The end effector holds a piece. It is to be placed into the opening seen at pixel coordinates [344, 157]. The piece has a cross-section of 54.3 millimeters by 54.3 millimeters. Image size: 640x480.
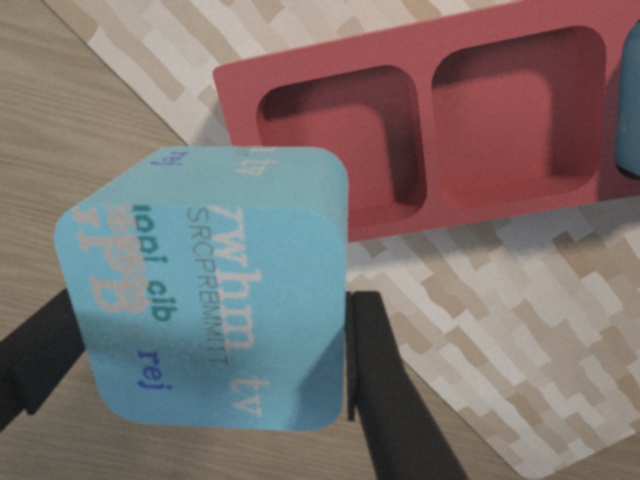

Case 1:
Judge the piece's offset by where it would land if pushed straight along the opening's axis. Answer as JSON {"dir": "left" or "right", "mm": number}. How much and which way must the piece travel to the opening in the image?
{"dir": "right", "mm": 24.2}

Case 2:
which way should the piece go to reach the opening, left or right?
right

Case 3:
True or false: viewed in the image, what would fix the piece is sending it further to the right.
True

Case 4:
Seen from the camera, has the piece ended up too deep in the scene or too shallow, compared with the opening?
Too deep

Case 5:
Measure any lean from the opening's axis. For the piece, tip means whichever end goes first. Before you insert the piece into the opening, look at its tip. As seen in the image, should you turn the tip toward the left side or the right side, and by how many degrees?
The left side, 1.7 degrees

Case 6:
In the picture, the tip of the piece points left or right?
right

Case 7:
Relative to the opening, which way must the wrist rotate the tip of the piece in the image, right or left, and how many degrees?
Left, 1.7 degrees

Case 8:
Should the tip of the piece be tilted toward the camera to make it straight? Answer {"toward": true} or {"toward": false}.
{"toward": false}

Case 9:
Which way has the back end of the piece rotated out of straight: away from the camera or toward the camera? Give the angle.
Away from the camera, 2.1°

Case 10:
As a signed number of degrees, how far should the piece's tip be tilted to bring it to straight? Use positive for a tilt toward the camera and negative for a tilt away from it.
-2.1°

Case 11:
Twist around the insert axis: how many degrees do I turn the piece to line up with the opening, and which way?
10.6°, counterclockwise

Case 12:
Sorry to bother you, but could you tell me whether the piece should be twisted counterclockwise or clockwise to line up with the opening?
Counterclockwise
